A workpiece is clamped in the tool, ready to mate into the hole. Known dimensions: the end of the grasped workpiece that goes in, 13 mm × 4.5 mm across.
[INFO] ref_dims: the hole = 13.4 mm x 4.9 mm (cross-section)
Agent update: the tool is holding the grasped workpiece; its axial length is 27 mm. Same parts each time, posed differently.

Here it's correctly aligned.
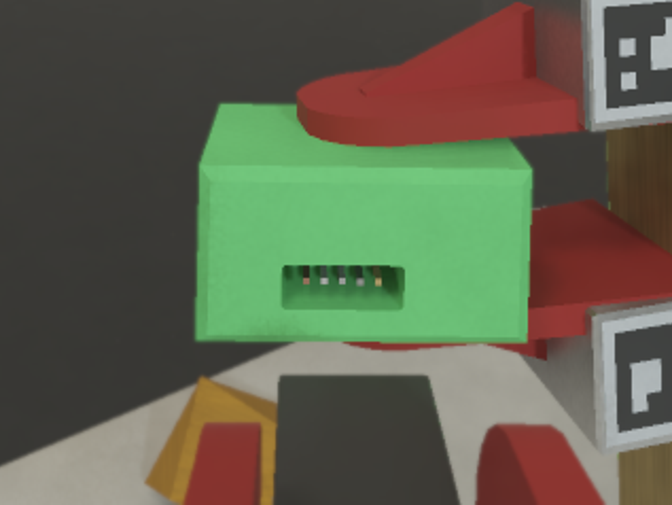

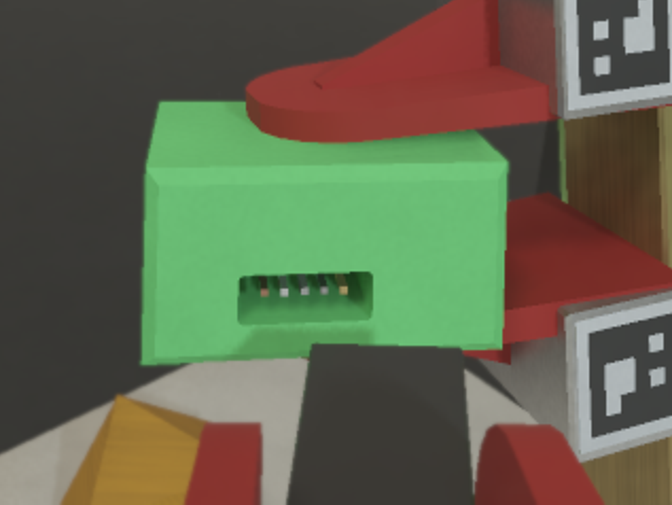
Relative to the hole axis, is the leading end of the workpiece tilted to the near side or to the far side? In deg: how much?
near side, 6.2°

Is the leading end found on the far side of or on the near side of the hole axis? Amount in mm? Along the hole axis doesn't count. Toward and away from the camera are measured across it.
far side, 2 mm

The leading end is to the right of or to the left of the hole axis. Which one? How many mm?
right, 5 mm

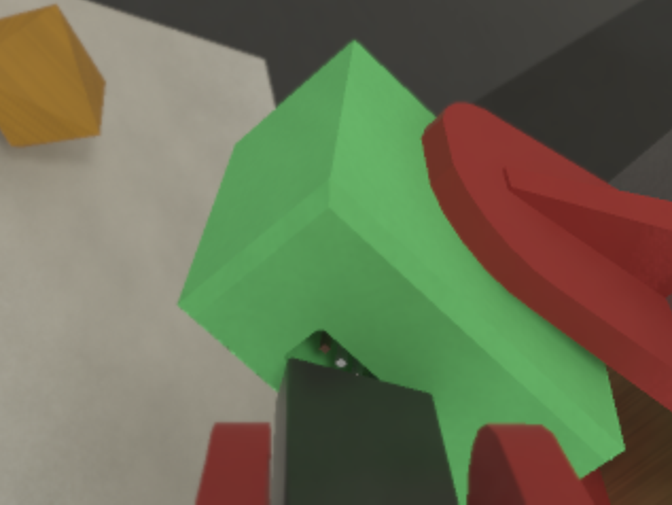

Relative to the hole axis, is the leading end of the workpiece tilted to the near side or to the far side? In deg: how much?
far side, 15.7°

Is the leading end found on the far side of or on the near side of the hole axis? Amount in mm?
0 mm

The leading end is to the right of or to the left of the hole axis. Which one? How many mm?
0 mm

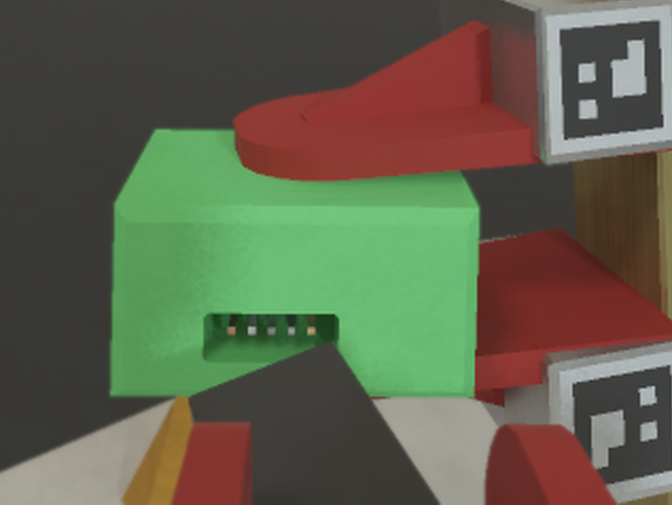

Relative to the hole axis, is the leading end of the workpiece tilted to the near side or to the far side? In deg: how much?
near side, 3.9°

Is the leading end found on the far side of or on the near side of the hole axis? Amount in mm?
near side, 3 mm

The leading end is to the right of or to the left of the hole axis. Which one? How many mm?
0 mm
